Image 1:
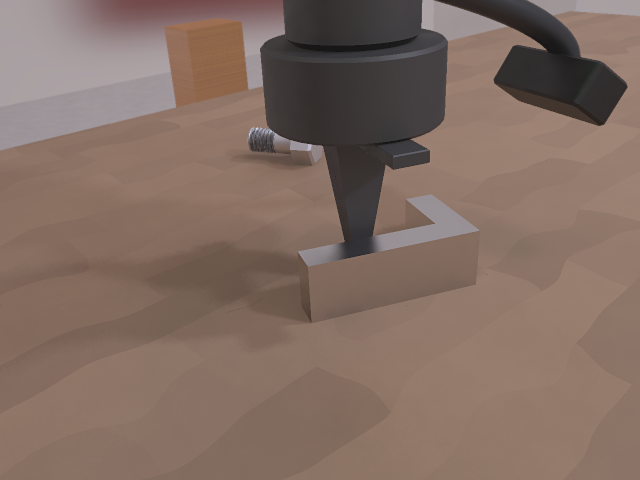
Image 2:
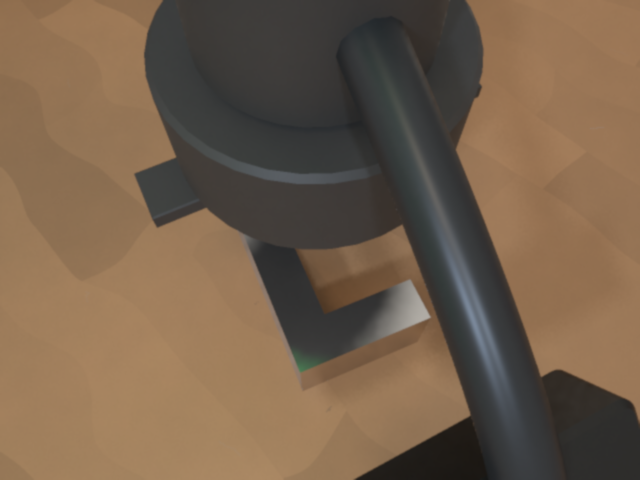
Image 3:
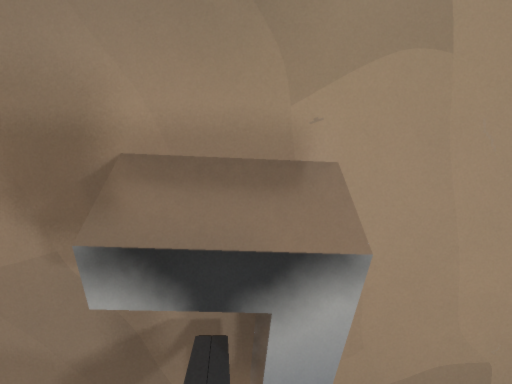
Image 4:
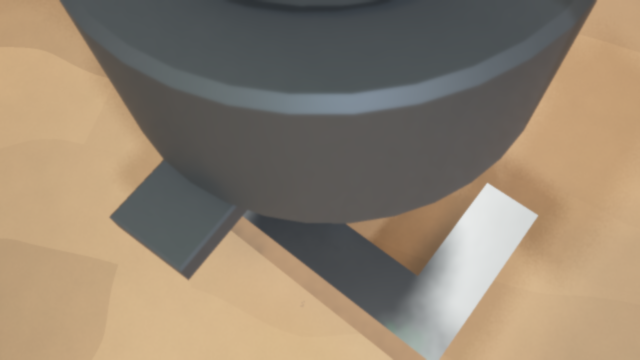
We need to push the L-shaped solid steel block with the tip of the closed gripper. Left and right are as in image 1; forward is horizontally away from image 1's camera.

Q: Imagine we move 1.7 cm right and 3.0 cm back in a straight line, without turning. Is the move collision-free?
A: No
